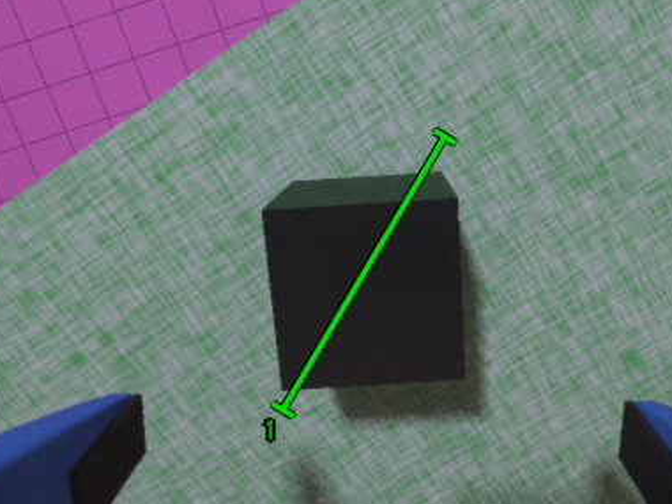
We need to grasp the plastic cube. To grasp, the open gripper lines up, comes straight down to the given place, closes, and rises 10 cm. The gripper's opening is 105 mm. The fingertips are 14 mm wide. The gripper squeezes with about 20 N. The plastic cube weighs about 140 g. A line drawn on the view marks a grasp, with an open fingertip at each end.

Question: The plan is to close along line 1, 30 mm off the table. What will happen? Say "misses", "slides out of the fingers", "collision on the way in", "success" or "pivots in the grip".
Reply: success
